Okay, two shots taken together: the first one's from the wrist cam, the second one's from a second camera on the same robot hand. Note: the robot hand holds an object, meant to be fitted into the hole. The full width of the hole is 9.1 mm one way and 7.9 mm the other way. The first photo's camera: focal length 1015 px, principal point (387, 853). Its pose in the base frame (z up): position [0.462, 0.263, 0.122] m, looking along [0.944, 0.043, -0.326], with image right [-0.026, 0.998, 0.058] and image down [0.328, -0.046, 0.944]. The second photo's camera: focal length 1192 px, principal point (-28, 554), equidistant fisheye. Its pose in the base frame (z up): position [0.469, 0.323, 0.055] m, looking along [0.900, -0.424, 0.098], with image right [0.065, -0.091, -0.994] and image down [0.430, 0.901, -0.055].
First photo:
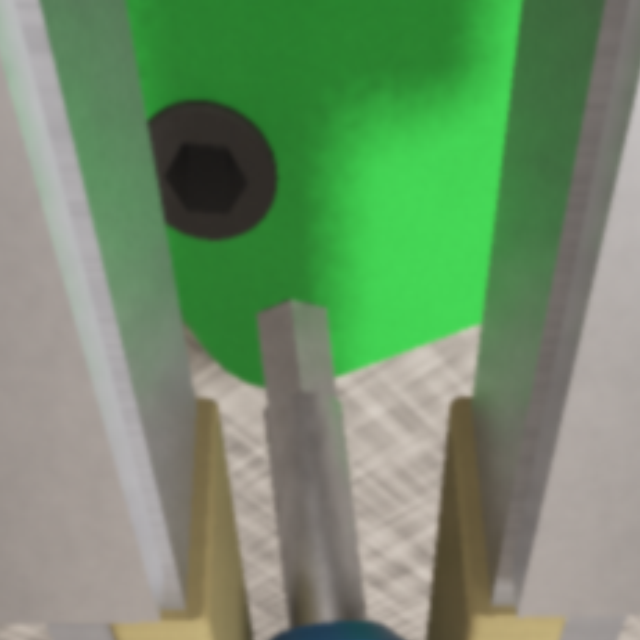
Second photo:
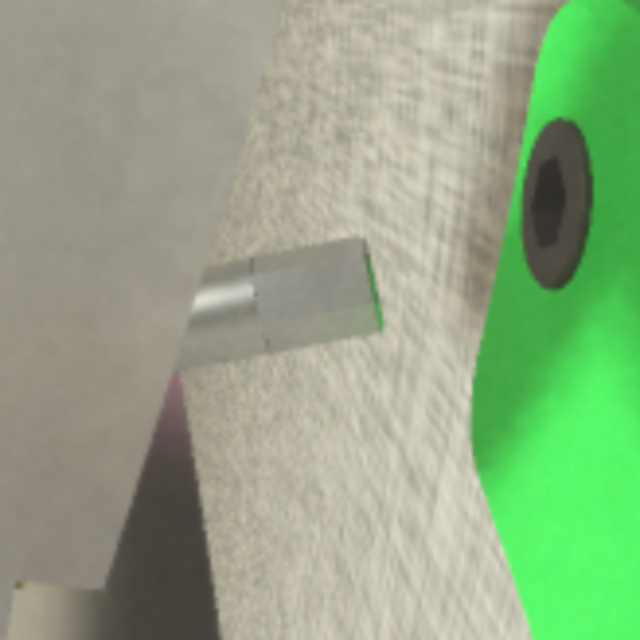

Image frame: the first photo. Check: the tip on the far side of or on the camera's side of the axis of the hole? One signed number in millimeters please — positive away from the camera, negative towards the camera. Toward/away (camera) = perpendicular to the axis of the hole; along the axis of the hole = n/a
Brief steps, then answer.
The first photo: tip at (291, 316), hole at (206, 179)
The second photo: tip at (375, 282), hole at (548, 203)
Let g be the gap along the axis, d the offset away from the first photo's camera, and s the offset to the right in the first photo
s ≈ 8.9 mm
In the first photo it looks 11.4 mm out along the axis: 0.61 g + 0.79 d - 0.04 s = 11.4
In the second photo it looks 14.0 mm out along the axis: 0.93 g + 0.28 d - 0.23 s = 14.0
Solving: g = 16.6 mm, d = 2.0 mm
Answer: +2.0
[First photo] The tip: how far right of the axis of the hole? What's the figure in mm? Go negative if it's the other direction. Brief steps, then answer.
Tip at (291, 316), hole at (206, 179)
Gap along the axis ≈ 16.4 mm
Pushed straight in, it lands at (287, 204)
Its miss has a component of 81.1 px right
Scale that way ≈ 9.15 px/mm
Offset = 81.1 / 9.15 = 8.9 mm
Answer: +8.9
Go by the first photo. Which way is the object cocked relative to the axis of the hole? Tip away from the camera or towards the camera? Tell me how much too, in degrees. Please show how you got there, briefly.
If it were straight, the object would be seen about 43° from end-on
It's seen about 62° from end-on
Its tail end leans 62 - 43 = 19° away from the camera, so its tip points towards the camera
Answer: 19 deg towards
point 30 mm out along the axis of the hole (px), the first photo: (206, 399)
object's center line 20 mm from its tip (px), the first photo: (313, 503)
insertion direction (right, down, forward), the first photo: [-0.06, -0.94, 0.33]
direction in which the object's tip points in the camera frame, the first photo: [-0.12, -0.99, -0.01]
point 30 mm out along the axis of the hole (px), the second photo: (216, 171)
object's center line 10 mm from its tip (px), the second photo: (261, 305)
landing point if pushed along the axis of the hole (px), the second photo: (555, 300)
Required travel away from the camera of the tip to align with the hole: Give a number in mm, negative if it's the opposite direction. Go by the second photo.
+3.5
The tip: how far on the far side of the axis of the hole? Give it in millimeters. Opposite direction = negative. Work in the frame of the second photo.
-3.5
